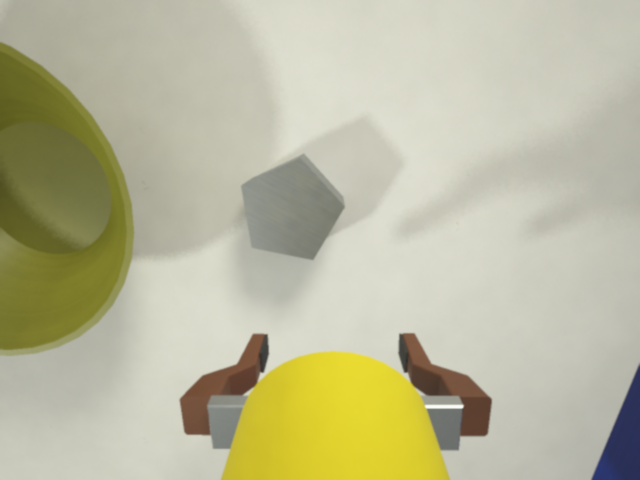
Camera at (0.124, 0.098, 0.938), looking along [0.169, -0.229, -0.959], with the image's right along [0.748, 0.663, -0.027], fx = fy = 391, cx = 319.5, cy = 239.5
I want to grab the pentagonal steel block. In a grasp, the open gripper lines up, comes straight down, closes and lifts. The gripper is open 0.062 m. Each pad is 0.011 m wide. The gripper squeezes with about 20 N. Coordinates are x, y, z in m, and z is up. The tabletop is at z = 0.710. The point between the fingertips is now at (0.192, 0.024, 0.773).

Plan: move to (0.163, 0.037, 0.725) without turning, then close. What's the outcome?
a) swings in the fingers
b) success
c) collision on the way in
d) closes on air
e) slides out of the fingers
e

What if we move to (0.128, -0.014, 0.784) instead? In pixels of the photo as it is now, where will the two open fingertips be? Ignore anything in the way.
(100, 327) and (238, 327)

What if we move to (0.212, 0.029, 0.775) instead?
(306, 364) and (436, 364)

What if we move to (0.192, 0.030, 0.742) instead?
(284, 306) and (397, 306)

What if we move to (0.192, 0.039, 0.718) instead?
(298, 278) and (401, 277)
